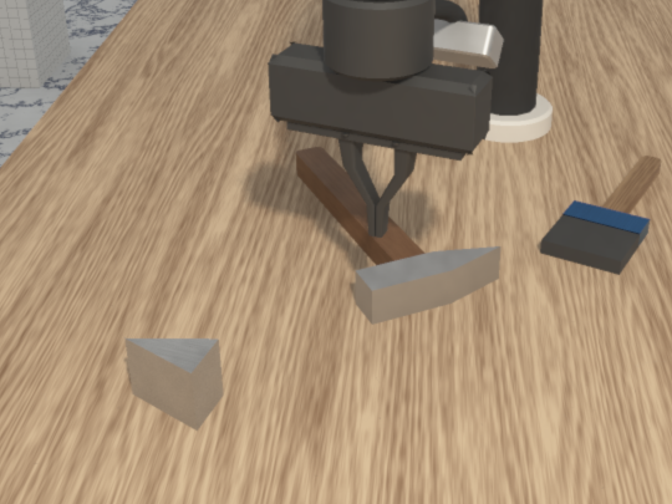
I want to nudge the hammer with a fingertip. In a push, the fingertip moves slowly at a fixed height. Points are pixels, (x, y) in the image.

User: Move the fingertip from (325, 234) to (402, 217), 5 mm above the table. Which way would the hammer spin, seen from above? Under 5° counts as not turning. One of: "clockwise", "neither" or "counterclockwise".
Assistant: clockwise
